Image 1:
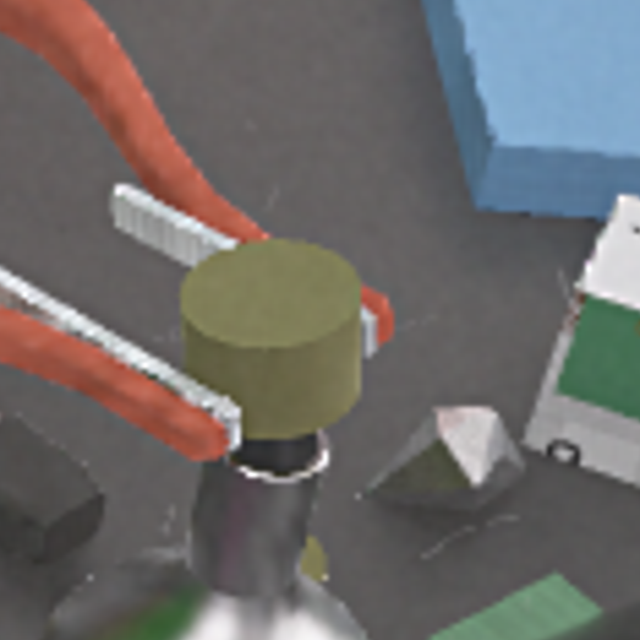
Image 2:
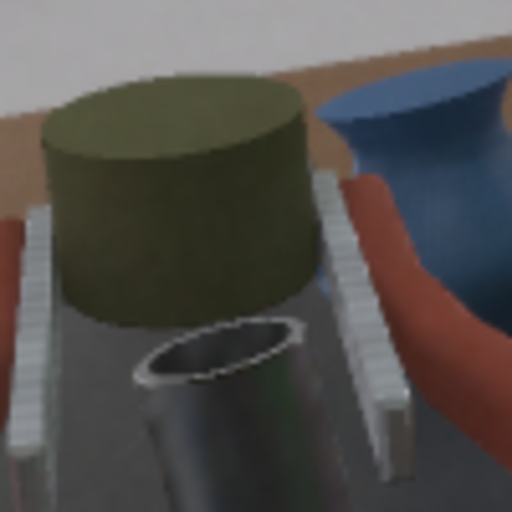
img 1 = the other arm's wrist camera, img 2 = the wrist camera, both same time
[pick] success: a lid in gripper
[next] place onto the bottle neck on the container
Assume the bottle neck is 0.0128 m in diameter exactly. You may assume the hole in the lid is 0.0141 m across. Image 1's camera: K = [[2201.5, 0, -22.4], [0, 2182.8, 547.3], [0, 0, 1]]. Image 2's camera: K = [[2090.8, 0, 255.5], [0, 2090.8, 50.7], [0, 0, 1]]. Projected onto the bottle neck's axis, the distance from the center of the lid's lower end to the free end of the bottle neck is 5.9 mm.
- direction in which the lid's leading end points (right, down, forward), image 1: [0.12, 0.72, 0.68]
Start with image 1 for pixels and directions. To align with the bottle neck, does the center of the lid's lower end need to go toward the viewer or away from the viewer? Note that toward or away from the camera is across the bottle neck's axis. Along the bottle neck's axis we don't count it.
toward
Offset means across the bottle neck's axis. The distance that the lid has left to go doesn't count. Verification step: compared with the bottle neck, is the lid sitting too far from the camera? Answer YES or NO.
YES
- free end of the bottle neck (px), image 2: [219, 348]
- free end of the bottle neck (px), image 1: [270, 437]
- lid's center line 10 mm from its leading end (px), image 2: [175, 141]
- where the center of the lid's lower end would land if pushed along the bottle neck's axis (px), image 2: [213, 356]
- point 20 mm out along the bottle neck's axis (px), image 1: [305, 285]
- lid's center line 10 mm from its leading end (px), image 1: [270, 308]
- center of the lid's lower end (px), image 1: [273, 385]
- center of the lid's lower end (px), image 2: [191, 277]
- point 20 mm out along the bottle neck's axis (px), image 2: [145, 78]
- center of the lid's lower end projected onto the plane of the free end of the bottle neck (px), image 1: [263, 427]
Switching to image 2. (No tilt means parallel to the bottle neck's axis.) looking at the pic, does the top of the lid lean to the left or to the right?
right
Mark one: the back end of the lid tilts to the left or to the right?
right
